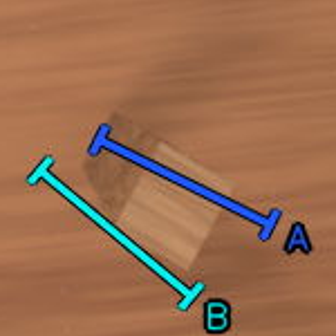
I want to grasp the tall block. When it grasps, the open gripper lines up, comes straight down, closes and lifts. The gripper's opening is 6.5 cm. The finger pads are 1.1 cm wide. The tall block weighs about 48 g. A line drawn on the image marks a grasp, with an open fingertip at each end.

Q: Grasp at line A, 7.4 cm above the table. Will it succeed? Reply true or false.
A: true
